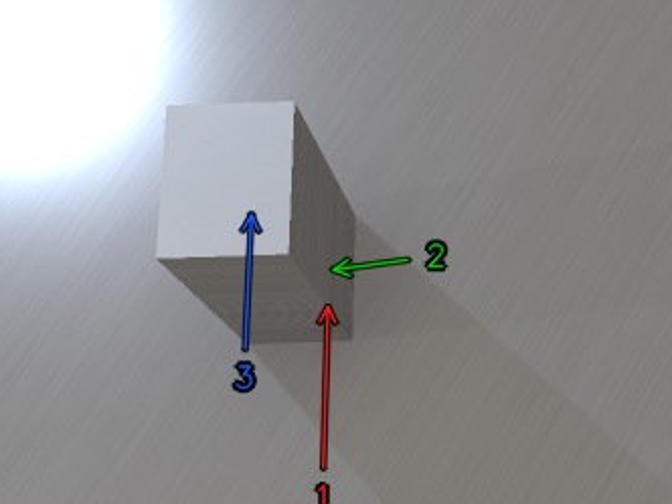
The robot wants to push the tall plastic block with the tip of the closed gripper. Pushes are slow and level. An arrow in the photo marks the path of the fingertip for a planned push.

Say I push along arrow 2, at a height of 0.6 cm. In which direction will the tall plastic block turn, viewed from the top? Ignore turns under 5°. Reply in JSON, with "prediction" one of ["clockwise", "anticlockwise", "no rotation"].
{"prediction": "no rotation"}
